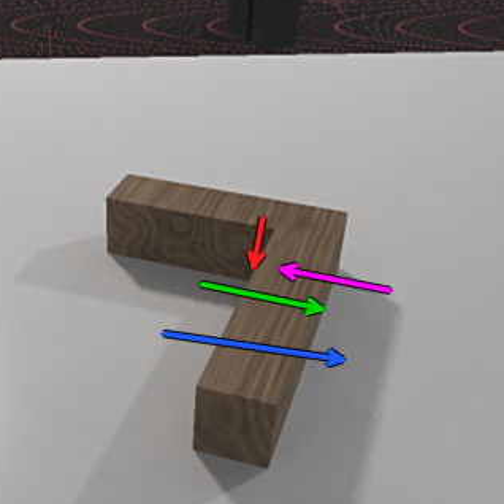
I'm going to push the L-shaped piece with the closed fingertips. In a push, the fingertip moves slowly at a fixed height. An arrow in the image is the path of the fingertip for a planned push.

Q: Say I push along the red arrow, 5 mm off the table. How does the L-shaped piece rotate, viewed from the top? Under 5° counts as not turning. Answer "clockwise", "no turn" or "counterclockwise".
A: no turn
